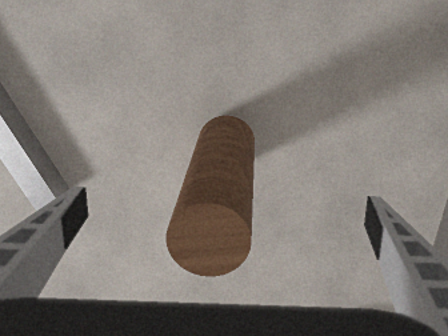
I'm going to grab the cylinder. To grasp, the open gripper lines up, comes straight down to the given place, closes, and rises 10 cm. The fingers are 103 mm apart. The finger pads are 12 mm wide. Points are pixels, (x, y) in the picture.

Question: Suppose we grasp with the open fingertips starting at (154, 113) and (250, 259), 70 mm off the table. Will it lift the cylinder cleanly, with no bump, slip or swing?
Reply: Yes.
